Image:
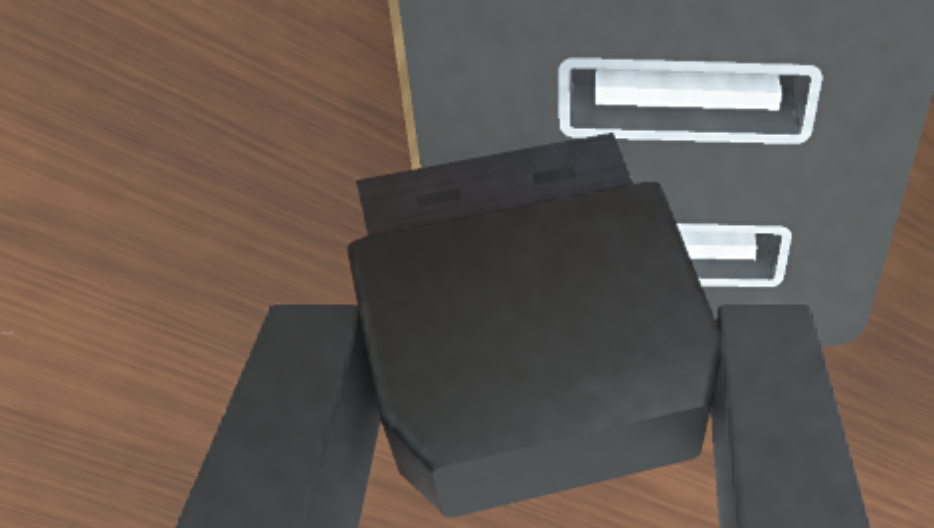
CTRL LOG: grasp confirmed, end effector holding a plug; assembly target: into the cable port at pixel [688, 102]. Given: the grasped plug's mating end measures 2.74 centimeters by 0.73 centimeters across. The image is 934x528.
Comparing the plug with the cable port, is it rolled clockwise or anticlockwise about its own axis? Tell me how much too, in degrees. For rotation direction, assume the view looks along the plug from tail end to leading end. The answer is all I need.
2° anticlockwise
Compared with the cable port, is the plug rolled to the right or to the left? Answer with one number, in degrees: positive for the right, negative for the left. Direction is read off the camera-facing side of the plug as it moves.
-2
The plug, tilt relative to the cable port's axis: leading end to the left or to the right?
left
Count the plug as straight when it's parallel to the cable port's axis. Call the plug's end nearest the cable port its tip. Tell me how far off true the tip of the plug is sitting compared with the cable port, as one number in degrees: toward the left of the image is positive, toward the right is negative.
17°
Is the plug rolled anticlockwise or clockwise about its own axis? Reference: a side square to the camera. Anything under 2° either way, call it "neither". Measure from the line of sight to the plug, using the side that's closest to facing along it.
clockwise
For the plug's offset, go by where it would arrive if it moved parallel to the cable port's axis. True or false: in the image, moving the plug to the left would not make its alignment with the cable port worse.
False
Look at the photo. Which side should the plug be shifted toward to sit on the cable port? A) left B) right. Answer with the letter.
B
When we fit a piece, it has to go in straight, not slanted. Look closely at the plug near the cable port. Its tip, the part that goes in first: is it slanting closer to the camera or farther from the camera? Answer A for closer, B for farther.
A
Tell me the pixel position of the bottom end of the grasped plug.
(490, 178)
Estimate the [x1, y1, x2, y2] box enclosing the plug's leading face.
[355, 130, 613, 226]
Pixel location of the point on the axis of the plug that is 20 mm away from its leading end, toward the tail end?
(533, 326)
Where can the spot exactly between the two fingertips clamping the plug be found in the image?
(543, 356)
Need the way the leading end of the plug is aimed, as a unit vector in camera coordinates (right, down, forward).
[-0.28, -0.84, 0.47]
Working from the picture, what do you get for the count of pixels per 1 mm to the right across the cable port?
8.5
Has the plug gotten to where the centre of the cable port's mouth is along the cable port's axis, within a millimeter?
no
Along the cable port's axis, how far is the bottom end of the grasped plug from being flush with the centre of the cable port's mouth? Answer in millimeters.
16.1 mm
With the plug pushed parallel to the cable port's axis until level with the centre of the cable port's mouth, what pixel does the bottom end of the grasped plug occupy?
(501, 98)
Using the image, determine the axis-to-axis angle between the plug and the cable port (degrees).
20
